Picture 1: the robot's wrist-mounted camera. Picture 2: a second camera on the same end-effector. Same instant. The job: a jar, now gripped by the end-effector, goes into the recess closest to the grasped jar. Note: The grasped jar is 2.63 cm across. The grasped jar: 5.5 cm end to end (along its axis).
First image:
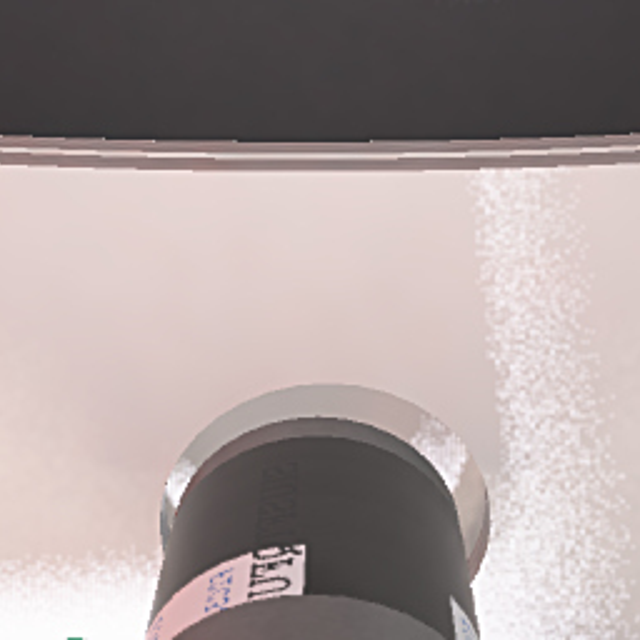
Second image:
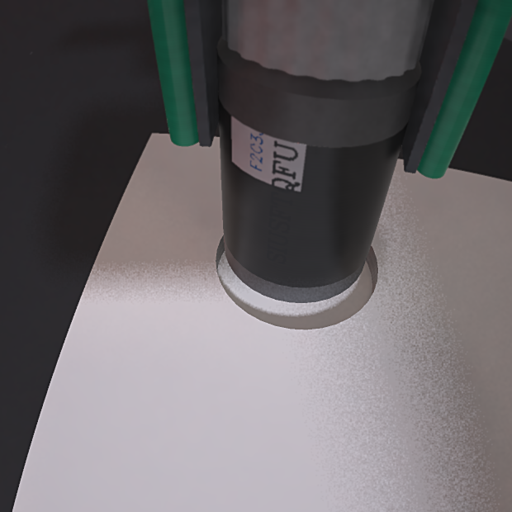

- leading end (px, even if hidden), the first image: (316, 532)
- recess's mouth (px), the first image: (325, 529)
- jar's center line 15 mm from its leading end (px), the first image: (313, 611)
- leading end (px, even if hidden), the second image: (294, 251)
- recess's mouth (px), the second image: (298, 259)
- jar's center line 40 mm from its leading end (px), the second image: (319, 54)
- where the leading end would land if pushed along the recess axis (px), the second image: (294, 256)
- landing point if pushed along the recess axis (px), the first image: (316, 524)
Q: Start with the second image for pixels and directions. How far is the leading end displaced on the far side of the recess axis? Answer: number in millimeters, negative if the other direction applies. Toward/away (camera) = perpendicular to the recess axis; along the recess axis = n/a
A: 0.5
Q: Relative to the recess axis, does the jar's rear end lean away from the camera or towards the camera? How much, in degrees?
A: 0 degrees
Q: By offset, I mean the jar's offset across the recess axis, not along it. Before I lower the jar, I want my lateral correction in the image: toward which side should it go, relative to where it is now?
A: The right.
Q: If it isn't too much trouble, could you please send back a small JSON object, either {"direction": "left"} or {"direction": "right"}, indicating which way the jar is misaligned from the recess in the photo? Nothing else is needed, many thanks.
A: {"direction": "left"}
